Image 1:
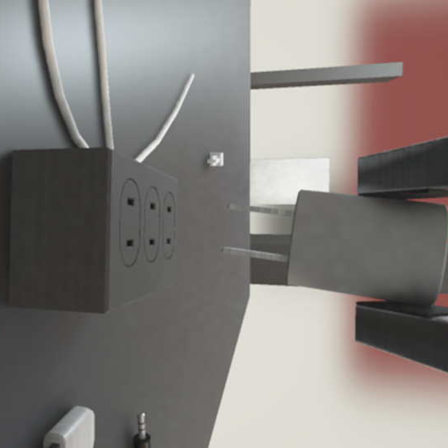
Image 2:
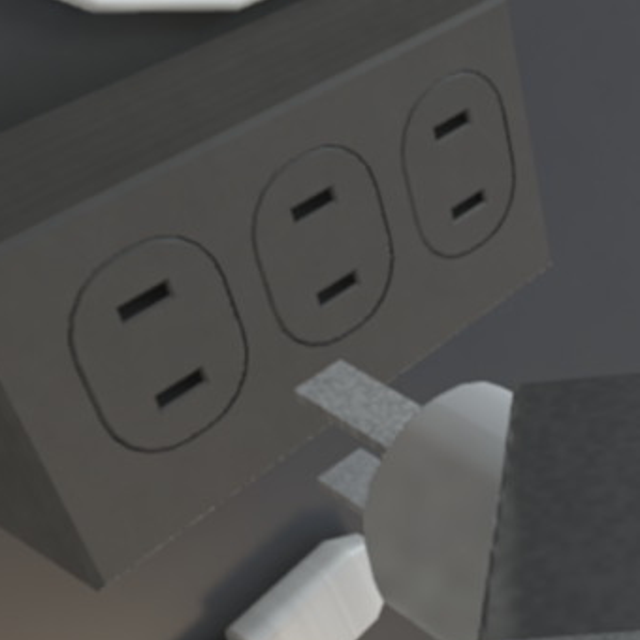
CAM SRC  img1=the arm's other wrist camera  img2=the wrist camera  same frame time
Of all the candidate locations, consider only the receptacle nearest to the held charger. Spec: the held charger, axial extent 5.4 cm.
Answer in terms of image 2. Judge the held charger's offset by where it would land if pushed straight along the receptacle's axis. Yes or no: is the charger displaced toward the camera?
No
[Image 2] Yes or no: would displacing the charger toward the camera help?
Yes
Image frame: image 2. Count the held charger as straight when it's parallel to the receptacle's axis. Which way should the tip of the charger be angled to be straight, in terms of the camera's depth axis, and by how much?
Away from the camera, 3.5°
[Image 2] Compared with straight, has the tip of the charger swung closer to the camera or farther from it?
closer
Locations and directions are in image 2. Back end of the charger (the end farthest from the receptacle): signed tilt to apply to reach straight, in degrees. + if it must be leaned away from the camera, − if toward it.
-3.5°
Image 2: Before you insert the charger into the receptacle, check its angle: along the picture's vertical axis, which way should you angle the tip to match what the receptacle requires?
Down
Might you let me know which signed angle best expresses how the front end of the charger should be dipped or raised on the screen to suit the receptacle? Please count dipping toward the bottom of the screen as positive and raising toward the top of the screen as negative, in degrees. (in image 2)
+6.0°
